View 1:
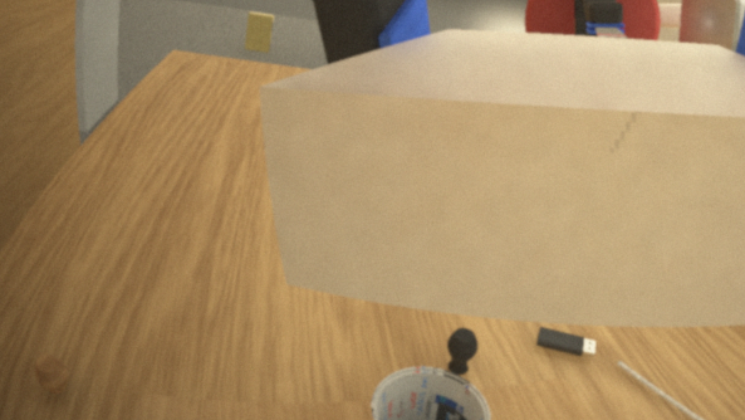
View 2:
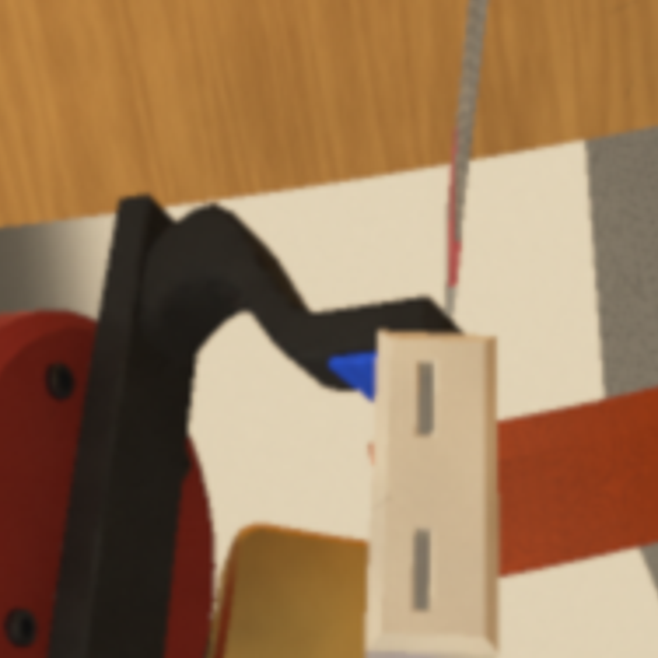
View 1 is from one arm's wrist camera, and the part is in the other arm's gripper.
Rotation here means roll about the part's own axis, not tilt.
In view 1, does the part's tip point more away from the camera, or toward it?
Toward
